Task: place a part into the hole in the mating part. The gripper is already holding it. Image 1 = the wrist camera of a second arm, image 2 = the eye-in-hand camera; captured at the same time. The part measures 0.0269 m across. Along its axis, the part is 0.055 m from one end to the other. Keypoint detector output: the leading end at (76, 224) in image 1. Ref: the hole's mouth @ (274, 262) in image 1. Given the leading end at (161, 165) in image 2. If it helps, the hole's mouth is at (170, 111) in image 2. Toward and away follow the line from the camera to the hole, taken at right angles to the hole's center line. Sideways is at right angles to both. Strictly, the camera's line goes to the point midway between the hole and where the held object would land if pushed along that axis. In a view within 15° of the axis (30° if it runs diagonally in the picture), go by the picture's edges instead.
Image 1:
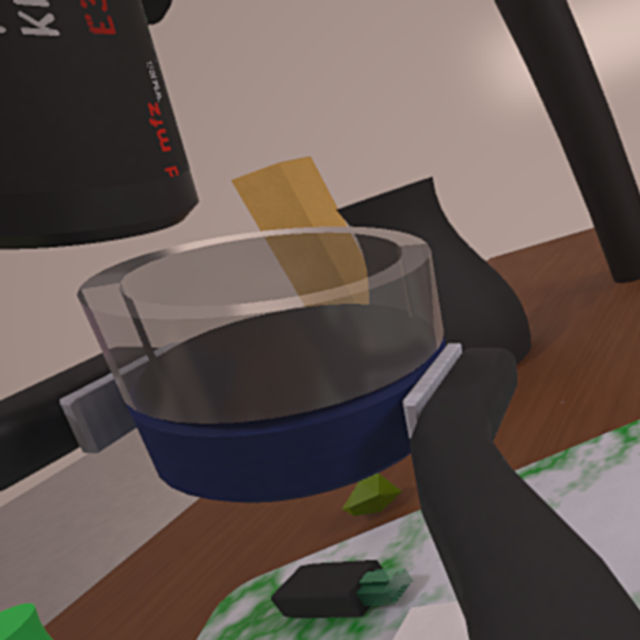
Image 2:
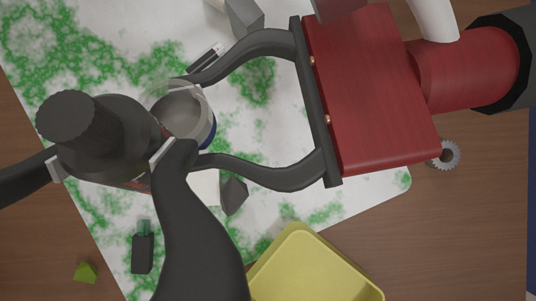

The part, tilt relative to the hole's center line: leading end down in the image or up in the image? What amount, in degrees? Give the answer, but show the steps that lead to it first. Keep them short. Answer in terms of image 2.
Leading end at (161, 165)
50 mm back along its center line: (80, 123)
If it were straight, that would be at (79, 130)
The difference has a component of 7.3 px up in the image
At about 3.87 px/mm, that's 7.3 / 3.87 = 1.9 mm
Its rear end leans asin(1.9 / 50) = 2° that way, so its leading end points down in the image
So: down, 2 deg
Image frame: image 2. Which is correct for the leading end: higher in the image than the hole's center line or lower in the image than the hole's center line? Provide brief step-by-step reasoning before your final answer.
Leading end at (161, 165), hole at (170, 111)
Gap along the axis ≈ 3.3 mm
Pushed straight in, it lands at (164, 166)
Its miss has a component of 55.2 px down in the image
Scale that way ≈ 2.02 px/mm
Offset = 55.2 / 2.02 = 27.3 mm
So: lower
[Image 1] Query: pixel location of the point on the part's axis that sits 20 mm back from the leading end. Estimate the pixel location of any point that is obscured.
(6, 47)
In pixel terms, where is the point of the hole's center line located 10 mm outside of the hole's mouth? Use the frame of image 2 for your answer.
(162, 103)
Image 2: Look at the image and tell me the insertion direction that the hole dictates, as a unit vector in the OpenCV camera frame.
[-0.01, 0.25, 0.97]
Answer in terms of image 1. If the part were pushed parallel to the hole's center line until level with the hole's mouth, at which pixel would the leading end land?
(86, 249)
